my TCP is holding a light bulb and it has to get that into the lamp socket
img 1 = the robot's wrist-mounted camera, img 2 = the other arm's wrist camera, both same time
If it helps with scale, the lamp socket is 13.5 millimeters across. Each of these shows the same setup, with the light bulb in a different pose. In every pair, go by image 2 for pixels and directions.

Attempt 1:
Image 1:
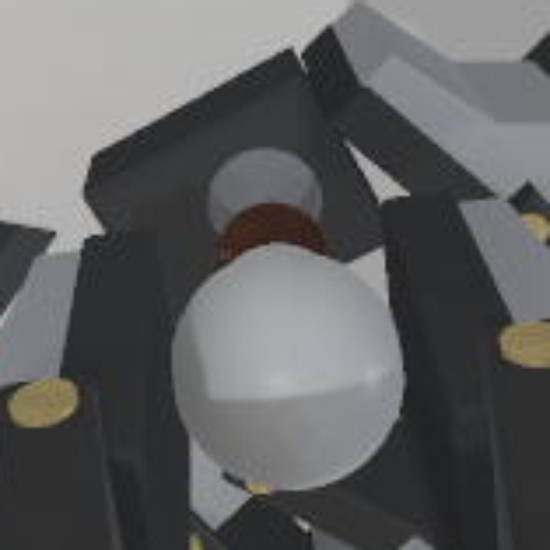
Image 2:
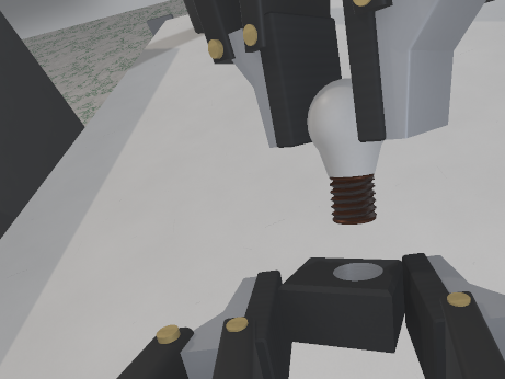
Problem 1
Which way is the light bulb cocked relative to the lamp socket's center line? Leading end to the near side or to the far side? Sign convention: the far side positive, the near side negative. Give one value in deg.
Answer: 0
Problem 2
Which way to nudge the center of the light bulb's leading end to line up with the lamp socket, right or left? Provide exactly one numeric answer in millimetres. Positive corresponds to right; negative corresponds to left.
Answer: 0
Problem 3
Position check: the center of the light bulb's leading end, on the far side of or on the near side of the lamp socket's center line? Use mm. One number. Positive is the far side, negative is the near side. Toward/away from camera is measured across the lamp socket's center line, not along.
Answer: 0
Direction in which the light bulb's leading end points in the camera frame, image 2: [0.09, 0.97, 0.24]

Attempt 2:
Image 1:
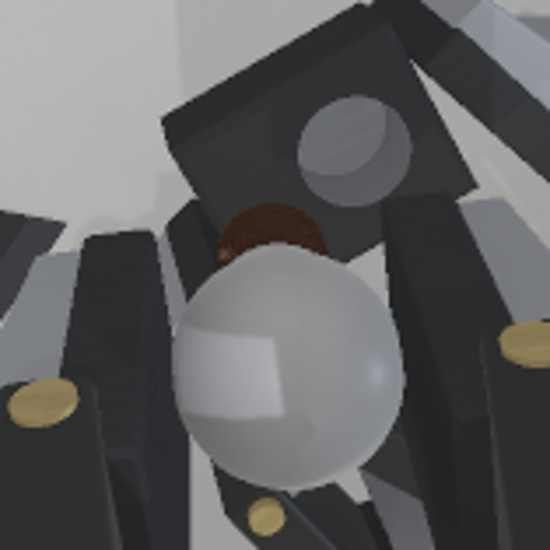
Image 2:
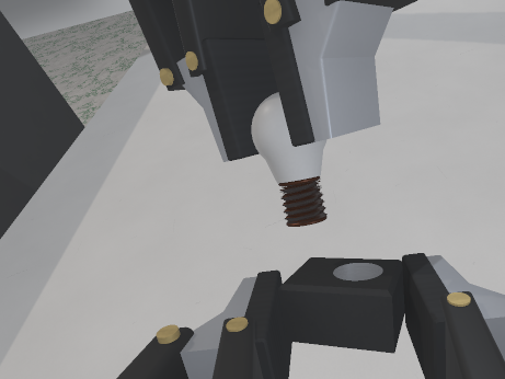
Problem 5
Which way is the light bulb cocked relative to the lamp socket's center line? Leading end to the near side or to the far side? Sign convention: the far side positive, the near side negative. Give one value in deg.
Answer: -3
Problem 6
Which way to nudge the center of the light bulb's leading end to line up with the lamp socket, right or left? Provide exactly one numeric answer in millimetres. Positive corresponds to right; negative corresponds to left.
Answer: 13
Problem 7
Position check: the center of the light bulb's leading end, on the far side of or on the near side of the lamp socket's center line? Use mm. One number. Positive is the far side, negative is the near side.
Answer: 5
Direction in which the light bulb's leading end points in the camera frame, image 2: [0.18, 0.97, 0.18]
